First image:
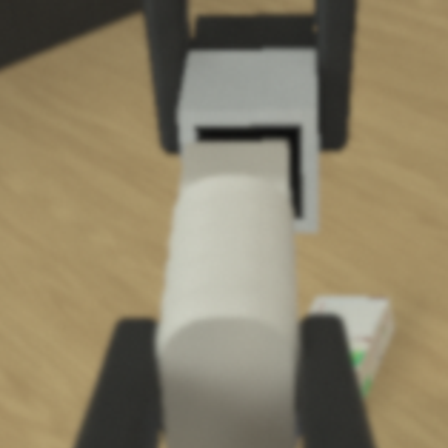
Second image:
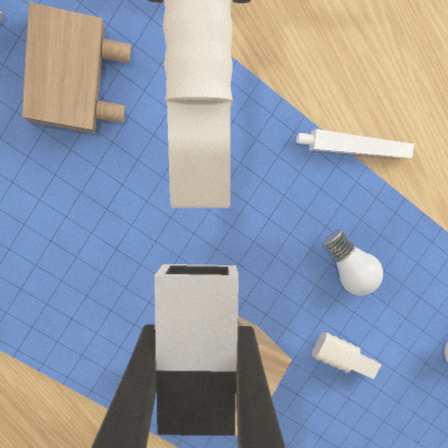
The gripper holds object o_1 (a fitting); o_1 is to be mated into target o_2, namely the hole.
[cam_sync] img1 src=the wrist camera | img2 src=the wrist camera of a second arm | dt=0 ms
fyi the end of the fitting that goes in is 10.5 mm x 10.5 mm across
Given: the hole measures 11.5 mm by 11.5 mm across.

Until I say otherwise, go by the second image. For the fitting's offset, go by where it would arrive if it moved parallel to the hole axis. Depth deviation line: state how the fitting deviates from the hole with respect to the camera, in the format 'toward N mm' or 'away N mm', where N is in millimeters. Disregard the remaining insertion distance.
toward 5 mm
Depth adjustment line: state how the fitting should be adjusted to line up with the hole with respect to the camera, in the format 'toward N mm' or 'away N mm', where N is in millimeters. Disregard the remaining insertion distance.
away 5 mm
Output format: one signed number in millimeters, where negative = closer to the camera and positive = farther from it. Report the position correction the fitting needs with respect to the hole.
5
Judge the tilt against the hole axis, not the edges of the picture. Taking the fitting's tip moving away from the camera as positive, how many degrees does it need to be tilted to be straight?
-2°
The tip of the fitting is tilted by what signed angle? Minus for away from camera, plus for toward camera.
-2°
